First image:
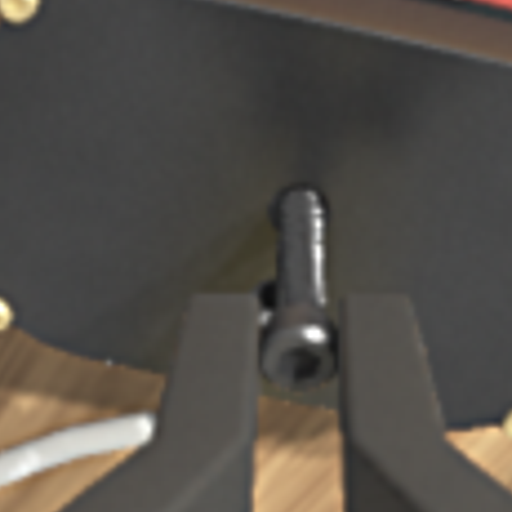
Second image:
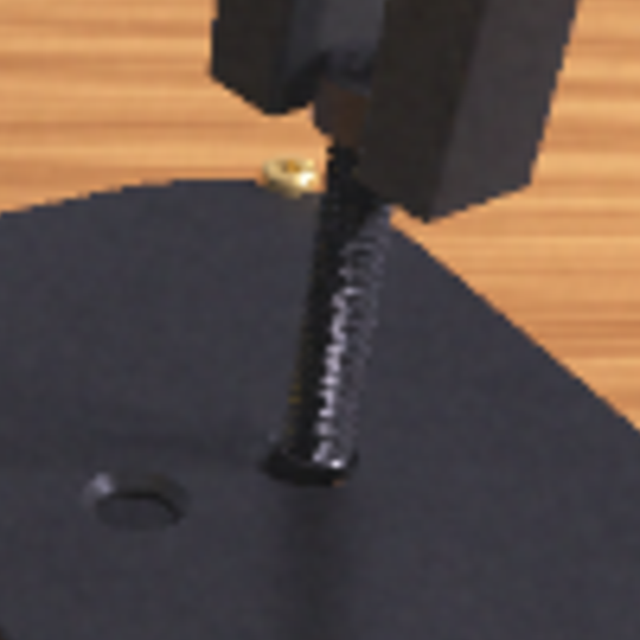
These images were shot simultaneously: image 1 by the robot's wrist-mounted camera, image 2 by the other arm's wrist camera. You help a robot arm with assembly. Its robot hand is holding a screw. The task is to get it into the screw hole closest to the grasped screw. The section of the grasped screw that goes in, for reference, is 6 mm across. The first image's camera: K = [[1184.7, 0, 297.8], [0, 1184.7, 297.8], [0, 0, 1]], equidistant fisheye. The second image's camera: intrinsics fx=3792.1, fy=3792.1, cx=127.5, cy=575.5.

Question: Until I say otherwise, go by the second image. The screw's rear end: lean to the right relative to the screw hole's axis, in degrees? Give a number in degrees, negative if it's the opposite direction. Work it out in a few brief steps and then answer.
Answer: Tip at [315, 450]
20 mm back along its center line: [349, 246]
If it were straight, that would be at [334, 237]
The difference has a component of 15.7 px to the right
At about 12.54 px/mm, that's 15.7 / 12.54 = 1.3 mm
Its rear end leans asin(1.3 / 20) = 4° that way, so its tip points to the left
Final answer: 4
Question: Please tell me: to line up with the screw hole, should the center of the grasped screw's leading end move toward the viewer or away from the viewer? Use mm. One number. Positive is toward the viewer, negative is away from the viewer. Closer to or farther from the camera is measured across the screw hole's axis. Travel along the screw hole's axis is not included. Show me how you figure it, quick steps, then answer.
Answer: The second image: tip at [315, 450], screw hole at [304, 457]
The first image: tip at [299, 207], screw hole at [299, 212]
Let g be the gap along the axis, d the offset away from the second image's camera, and s the offset to the right in the second image
s ≈ 0.8 mm
In the second image it looks 0.7 mm out along the axis: 0.85 g + 0.53 d = 0.7
In the first image it looks -0.7 mm out along the axis: 0.5 g - 0.51 d - 0.7 s = -0.7
Solving: g = 0.4 mm, d = 0.7 mm
Final answer: 0.7
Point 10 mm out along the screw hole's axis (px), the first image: [293, 249]
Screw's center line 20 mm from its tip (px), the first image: [299, 284]
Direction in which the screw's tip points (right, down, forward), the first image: [0.00, -0.55, 0.83]
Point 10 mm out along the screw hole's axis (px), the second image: [314, 353]
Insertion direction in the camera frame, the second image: [-0.05, 0.83, 0.55]
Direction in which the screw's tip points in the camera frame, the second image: [-0.11, 0.79, 0.60]
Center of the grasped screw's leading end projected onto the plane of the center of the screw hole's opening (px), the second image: [314, 454]
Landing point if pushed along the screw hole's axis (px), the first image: [299, 206]
